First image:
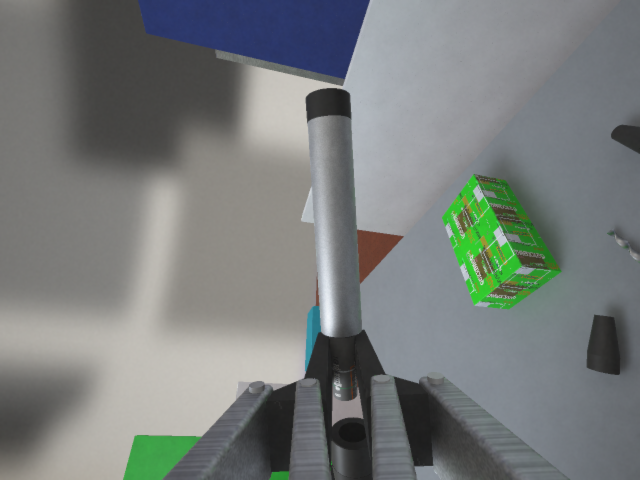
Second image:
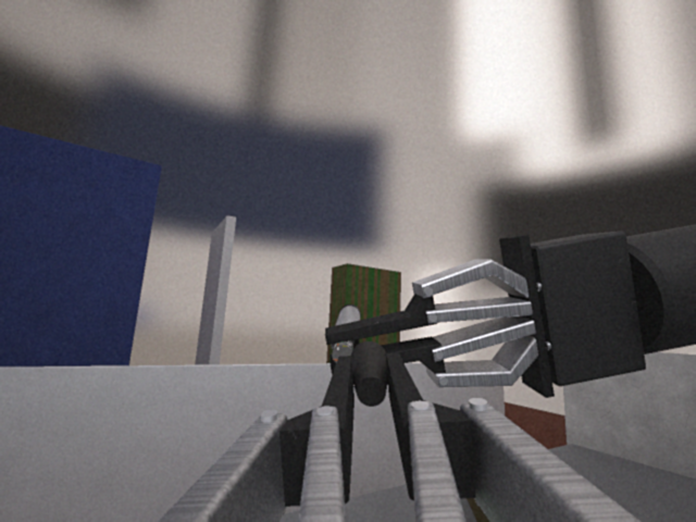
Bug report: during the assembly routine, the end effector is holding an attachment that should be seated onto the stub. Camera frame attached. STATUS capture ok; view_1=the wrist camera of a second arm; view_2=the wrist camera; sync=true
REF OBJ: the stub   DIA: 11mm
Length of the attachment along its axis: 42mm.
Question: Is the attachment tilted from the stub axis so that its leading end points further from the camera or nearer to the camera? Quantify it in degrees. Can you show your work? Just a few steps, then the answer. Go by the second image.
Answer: If it were straight, the attachment would be seen about 17° from end-on
It's seen about 17° from end-on
Its rear end leans 17 - 17 = 0°
Answer: 0°
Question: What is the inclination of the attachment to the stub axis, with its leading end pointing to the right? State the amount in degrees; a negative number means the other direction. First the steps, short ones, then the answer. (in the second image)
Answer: Leading end at [368, 359]
30 mm back along its center line: [370, 380]
If it were straight, that would be at [370, 380]
The difference has a component of 0.0 px to the left
At about 2.35 px/mm, that's 0.0 / 2.35 = 0.0 mm
Its rear end leans asin(0.0 / 30) = 0° that way
Answer: 0
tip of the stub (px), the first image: [345, 393]
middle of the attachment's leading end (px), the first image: [353, 431]
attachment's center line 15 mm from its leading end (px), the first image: [355, 465]
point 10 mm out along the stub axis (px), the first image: [346, 414]
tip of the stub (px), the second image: [342, 355]
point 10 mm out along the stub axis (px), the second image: [341, 360]
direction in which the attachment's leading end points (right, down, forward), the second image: [0.04, -0.02, 1.00]
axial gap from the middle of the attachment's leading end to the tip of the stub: 8.1 mm
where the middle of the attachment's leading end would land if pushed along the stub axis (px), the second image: [368, 355]
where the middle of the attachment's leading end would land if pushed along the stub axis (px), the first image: [352, 413]
